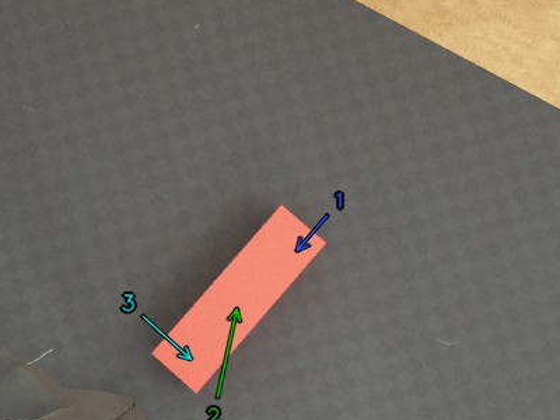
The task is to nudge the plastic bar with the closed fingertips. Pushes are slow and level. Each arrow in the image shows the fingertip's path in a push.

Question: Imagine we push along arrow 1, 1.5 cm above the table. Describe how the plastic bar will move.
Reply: It slides along with almost no turn.
